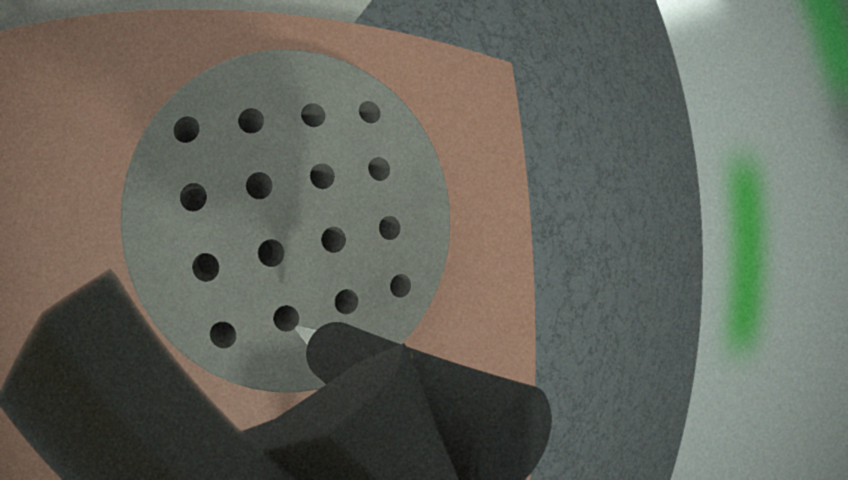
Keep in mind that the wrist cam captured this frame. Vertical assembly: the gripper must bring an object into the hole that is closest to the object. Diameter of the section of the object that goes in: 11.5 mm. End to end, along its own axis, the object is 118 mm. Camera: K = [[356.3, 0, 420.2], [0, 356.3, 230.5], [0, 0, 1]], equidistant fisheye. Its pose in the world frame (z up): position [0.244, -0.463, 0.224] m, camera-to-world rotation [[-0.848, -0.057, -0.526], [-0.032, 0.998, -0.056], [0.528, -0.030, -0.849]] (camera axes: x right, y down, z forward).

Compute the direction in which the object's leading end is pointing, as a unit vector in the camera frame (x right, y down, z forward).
[-0.59, 0.06, 0.81]
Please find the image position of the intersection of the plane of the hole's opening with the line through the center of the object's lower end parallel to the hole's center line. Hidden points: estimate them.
(286, 316)
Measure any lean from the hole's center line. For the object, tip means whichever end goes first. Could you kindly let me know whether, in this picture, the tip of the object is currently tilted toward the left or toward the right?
The tip is tilted toward the left.
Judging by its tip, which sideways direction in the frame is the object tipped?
Left
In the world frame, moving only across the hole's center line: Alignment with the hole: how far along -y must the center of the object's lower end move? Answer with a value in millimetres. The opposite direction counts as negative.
-1.0
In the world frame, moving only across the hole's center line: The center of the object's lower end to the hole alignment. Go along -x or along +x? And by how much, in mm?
+x, 0.2 mm
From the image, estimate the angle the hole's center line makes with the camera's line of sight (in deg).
15°
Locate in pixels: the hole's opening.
(286, 318)
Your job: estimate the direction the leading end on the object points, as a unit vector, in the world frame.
[0.07, 0.04, -1.00]
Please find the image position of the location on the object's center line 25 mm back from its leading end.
(316, 340)
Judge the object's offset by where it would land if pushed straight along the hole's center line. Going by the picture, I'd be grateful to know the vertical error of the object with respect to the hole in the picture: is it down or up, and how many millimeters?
Up, 1.0 mm
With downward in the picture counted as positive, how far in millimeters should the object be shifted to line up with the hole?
+1.0 mm
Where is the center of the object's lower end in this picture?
(297, 328)
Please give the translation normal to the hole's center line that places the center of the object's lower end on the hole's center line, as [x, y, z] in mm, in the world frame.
[0.2, 1.0, 0.0]
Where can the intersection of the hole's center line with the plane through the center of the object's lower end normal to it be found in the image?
(297, 330)
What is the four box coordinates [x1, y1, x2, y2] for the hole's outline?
[273, 305, 299, 331]
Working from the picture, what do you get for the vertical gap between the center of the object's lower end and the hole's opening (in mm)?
26.5 mm
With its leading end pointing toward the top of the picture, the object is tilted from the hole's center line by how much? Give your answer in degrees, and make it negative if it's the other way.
-2
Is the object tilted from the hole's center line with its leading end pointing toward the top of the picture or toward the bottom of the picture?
down
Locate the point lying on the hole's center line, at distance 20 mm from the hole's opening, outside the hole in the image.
(294, 327)
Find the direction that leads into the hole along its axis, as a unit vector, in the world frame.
[0.00, 0.00, -1.00]
